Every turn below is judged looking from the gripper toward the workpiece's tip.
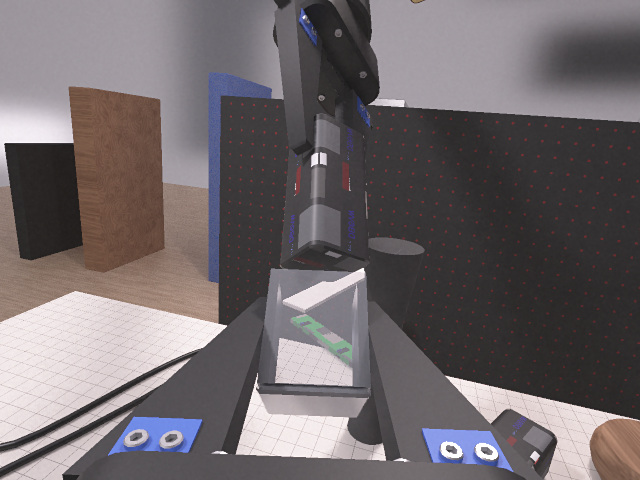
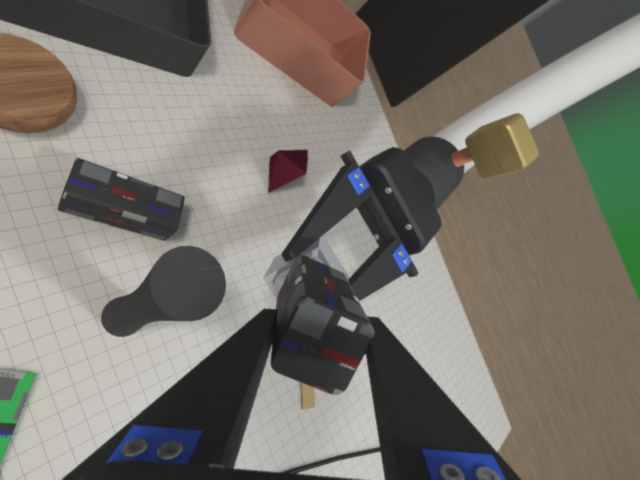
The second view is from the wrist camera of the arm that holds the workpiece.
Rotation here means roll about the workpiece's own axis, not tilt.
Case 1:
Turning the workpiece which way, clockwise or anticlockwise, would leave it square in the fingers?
anticlockwise
